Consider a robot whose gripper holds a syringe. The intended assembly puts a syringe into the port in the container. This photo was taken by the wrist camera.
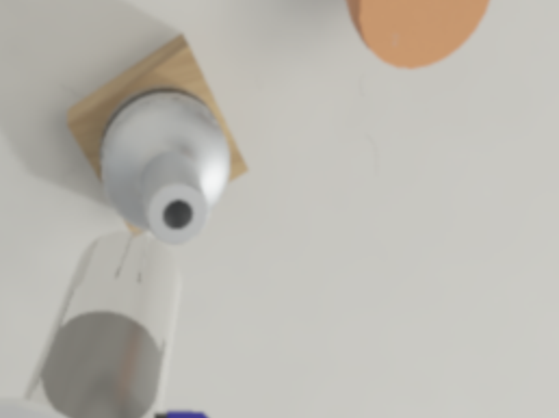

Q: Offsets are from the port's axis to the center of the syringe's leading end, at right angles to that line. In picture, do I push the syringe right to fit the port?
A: Yes
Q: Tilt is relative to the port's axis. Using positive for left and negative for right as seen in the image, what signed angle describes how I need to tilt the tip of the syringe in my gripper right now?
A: 9.4°
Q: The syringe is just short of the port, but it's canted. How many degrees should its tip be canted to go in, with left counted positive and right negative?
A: +9.4°
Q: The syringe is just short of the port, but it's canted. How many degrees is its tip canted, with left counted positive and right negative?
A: -9.4°
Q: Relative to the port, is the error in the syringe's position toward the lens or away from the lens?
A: Away from the lens
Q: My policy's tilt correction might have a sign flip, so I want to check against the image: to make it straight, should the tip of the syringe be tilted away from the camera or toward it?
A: The tip should be tilted toward the camera.
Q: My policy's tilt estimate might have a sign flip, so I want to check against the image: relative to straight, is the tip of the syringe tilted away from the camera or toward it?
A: The tip is tilted away from the camera.
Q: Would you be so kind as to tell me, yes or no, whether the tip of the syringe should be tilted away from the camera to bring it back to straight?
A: No
